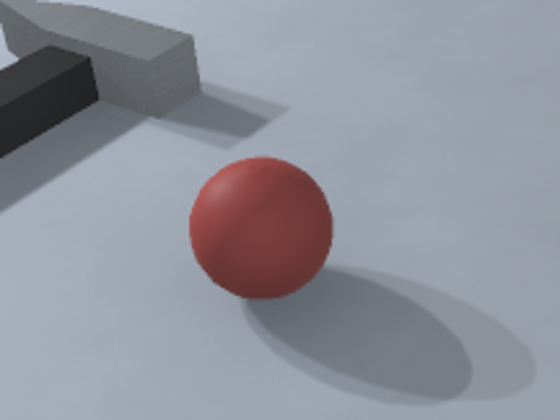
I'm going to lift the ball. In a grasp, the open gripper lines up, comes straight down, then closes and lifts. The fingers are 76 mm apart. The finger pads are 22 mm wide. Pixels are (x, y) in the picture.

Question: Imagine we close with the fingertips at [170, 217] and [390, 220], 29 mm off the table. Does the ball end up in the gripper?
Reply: Yes
